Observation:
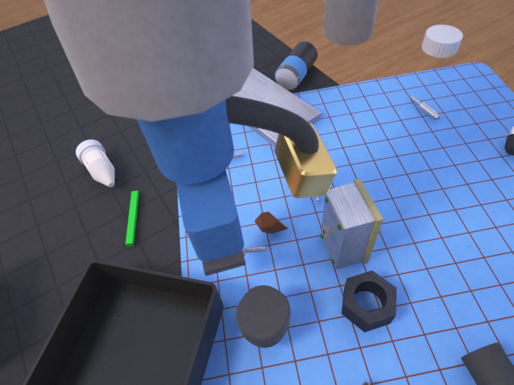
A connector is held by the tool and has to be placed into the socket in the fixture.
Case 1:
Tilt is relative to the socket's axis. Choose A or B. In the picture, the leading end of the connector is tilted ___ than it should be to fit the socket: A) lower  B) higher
A
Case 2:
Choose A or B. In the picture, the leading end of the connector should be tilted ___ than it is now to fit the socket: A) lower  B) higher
B
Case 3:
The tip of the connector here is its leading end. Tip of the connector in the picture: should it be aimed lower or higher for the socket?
higher
